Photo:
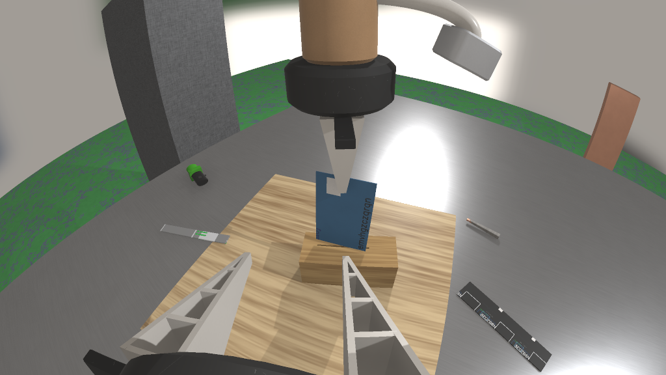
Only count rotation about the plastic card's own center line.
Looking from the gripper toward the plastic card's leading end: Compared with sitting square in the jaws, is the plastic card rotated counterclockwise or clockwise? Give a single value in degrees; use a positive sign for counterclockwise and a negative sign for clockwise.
-18.1

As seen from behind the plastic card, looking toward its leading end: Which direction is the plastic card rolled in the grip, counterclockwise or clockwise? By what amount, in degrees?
18.1 degrees clockwise

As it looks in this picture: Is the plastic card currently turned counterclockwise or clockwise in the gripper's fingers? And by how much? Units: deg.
18.1 degrees clockwise

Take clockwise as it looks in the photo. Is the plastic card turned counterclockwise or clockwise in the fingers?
clockwise
